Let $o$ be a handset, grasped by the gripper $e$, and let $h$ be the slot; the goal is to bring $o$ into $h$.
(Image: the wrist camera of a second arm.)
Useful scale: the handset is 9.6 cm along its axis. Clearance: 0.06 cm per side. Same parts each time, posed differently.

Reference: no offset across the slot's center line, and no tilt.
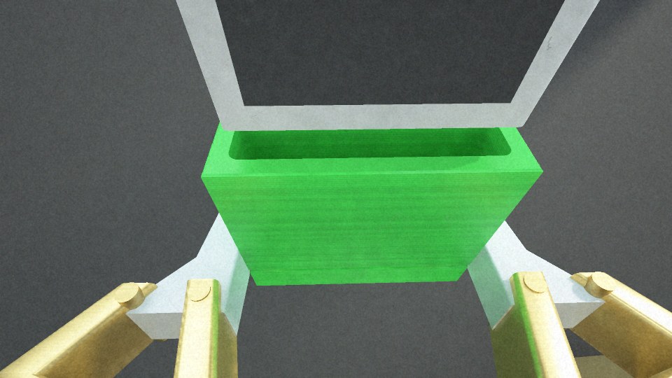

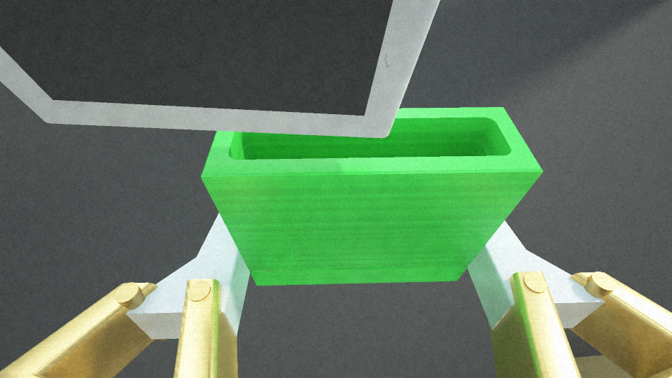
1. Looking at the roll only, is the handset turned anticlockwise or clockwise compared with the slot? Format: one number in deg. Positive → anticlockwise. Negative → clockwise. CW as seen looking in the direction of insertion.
0
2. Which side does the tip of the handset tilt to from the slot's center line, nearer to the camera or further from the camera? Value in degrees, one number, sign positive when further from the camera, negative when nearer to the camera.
11
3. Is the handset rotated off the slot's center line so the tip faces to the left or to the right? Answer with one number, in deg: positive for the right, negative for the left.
-4
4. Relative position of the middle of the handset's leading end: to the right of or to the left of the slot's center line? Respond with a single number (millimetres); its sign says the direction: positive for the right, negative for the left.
-24
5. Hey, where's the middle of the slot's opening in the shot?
[369, 136]
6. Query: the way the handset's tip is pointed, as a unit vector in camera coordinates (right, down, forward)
[-0.09, 0.48, 0.87]

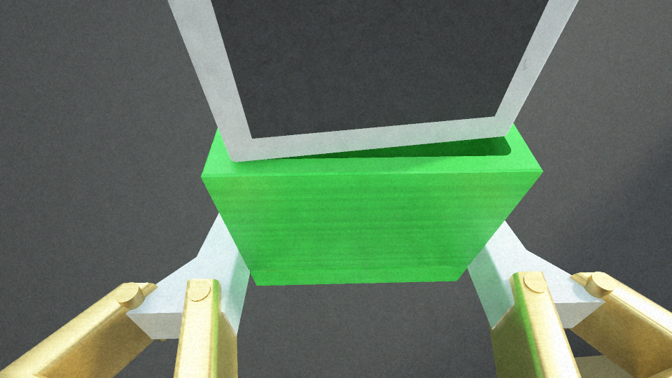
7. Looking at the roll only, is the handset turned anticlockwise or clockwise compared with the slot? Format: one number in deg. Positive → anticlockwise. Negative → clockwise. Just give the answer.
5
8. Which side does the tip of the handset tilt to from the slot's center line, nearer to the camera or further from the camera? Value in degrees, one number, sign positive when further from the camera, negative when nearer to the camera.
-1
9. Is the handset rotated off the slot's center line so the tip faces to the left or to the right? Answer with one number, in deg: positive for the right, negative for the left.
1
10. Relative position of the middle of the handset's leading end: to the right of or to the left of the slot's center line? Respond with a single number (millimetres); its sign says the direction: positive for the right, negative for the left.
0
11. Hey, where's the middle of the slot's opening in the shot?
[369, 136]
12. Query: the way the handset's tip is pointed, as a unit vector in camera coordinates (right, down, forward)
[0.02, 0.64, 0.77]

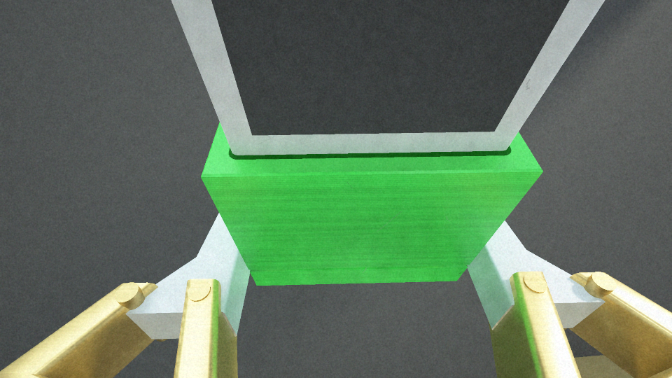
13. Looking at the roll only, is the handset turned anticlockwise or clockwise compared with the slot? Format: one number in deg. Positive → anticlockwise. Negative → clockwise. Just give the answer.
0
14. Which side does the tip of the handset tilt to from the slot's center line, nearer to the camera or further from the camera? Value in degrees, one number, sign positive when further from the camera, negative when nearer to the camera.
3
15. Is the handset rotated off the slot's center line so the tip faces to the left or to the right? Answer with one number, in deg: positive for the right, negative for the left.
0
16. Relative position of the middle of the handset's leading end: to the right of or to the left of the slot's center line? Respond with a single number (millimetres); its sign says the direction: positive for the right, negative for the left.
0
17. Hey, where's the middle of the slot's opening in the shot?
[369, 136]
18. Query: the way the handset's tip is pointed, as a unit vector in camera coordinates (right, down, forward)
[0.00, 0.59, 0.81]

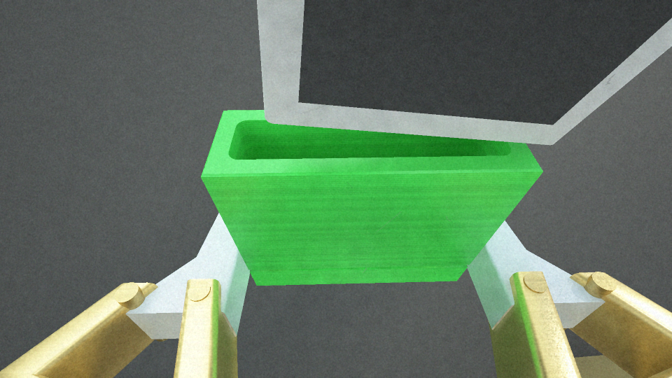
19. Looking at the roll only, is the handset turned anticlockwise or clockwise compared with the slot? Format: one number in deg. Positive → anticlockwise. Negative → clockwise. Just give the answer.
1
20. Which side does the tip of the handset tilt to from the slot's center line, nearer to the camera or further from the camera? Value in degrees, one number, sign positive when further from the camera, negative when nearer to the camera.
6
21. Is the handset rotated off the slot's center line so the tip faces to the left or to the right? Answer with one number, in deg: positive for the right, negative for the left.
-10
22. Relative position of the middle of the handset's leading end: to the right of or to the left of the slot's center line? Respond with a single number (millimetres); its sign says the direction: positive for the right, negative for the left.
8
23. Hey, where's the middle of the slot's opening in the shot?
[369, 136]
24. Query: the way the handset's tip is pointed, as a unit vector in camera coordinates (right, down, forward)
[-0.15, 0.51, 0.85]

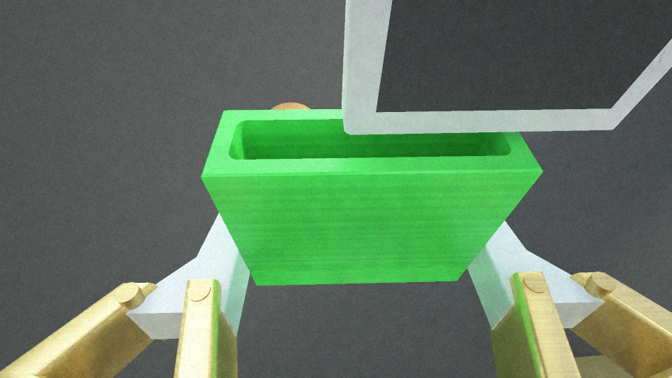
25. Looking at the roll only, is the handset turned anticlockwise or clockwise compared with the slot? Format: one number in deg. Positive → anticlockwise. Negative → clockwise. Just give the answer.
1
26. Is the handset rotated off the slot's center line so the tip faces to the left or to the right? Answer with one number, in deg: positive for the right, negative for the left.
-1
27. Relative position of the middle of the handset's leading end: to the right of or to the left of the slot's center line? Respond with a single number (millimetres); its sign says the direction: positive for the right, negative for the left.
19
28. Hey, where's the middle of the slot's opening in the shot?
[369, 136]
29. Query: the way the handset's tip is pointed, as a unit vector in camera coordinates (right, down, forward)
[-0.02, 0.63, 0.78]

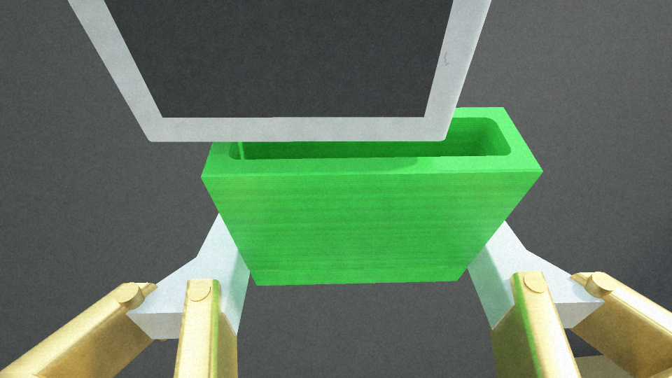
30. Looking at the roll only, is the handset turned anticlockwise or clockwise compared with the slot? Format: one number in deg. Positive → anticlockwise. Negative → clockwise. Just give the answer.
-1
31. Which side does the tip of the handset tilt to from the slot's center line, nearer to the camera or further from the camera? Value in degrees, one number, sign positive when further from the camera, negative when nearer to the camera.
-3
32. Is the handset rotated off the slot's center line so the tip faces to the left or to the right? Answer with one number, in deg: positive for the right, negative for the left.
0
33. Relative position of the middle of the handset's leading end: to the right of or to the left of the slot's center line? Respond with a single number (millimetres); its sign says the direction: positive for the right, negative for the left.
-14
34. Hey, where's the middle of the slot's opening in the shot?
[369, 136]
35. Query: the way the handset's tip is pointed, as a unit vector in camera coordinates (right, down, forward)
[0.00, 0.67, 0.74]

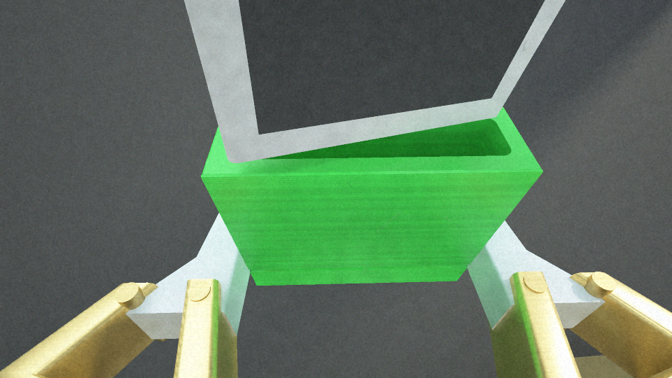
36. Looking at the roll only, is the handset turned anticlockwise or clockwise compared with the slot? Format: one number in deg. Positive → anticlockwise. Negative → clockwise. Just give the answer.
18
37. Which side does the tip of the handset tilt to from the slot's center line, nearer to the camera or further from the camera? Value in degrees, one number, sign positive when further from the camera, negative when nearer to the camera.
-1
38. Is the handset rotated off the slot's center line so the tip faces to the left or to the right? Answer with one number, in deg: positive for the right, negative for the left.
-4
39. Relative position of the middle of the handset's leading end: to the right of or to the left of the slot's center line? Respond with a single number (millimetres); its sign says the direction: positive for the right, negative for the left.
0
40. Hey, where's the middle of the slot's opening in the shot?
[369, 136]
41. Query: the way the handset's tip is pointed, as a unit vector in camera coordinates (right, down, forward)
[-0.08, 0.64, 0.77]
